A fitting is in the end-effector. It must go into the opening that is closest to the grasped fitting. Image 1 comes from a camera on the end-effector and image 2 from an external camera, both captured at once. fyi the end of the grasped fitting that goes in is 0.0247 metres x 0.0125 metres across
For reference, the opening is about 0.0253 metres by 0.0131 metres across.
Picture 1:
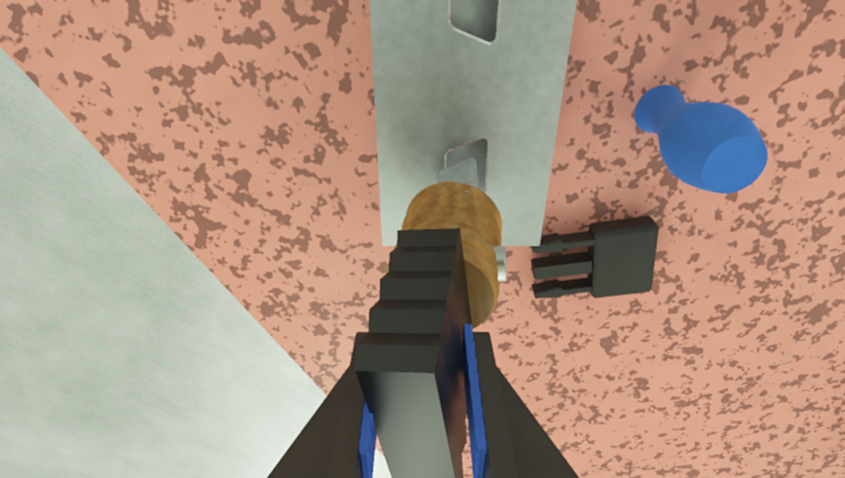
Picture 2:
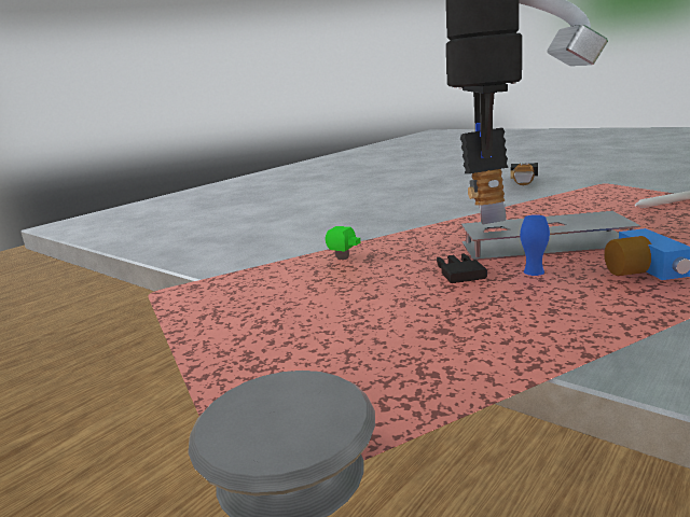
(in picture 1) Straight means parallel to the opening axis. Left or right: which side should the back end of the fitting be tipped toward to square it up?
Right
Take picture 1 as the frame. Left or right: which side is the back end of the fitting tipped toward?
Left
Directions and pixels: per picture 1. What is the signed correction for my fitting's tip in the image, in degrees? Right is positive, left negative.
-10°
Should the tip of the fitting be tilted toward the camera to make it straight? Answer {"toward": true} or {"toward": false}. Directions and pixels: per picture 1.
{"toward": false}
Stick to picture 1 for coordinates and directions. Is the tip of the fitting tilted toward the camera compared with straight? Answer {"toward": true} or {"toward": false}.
{"toward": true}
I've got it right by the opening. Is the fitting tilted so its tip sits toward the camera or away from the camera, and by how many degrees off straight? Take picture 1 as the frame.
Tip toward the camera, 2°
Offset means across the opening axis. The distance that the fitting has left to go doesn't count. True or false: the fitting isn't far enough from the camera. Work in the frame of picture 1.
False
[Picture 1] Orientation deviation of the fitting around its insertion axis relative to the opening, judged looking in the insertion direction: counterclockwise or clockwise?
counterclockwise
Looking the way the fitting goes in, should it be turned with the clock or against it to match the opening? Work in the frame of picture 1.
With it
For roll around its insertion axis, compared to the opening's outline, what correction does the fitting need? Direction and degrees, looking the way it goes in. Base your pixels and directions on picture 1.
Clockwise 8°
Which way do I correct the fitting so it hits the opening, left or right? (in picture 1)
right
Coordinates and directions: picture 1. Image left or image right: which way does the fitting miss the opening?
Image left
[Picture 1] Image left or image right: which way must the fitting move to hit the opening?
Image right
